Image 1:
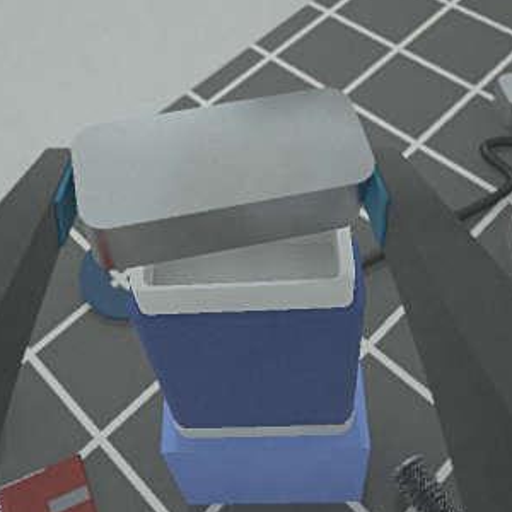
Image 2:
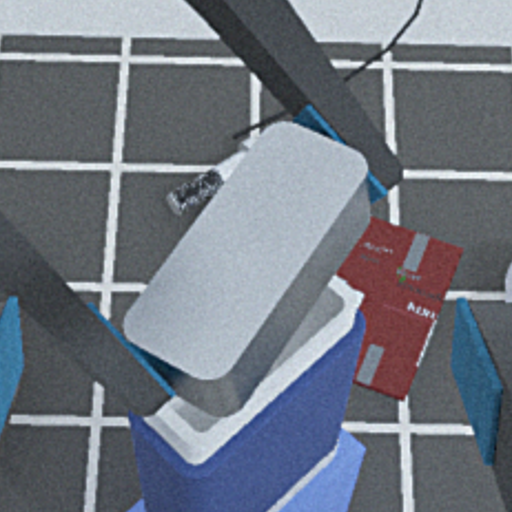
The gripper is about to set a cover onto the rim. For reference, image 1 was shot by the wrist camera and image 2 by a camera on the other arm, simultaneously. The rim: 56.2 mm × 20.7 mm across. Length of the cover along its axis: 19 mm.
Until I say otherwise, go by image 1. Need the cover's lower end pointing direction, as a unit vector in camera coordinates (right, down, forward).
[0.00, 0.54, 0.84]
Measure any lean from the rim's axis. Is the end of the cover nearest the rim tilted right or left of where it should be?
left
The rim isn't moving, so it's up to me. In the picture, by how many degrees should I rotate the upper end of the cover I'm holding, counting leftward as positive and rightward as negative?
5.0°
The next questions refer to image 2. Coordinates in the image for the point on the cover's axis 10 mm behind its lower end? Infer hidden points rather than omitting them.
[253, 266]
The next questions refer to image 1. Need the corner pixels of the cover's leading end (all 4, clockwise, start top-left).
[83, 177], [333, 134], [365, 224], [95, 275]
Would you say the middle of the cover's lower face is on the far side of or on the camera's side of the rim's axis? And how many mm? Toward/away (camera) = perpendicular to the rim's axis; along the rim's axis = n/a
0.2 mm to the camera's side
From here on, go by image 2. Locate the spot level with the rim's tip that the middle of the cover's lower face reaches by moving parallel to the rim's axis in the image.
[256, 335]
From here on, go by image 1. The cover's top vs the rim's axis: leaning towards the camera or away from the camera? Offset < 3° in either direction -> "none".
Towards
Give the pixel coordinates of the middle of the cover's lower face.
[221, 200]
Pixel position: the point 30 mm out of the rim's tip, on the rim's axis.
[229, 178]
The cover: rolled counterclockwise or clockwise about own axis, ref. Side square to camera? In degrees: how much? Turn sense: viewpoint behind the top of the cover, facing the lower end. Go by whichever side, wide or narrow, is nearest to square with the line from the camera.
11.8° counterclockwise
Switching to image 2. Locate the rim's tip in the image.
[250, 343]
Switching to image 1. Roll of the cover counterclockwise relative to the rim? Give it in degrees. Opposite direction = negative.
12.1
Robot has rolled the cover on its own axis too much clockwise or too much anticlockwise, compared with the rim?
anticlockwise
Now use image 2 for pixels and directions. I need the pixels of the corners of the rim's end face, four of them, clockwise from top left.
[132, 390], [301, 246], [363, 298], [194, 450]
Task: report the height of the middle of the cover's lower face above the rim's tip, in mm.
22.6
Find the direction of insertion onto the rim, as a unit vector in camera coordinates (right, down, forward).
[-0.01, 0.45, 0.89]
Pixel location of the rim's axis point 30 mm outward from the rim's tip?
[253, 281]
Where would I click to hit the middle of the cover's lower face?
[258, 289]
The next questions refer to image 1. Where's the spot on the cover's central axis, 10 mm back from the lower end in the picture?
[221, 177]
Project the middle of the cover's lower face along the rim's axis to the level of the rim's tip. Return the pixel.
[230, 253]
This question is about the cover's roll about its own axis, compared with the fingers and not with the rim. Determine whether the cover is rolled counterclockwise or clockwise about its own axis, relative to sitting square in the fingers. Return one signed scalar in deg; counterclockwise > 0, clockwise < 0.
11.8
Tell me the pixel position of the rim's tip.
[240, 251]
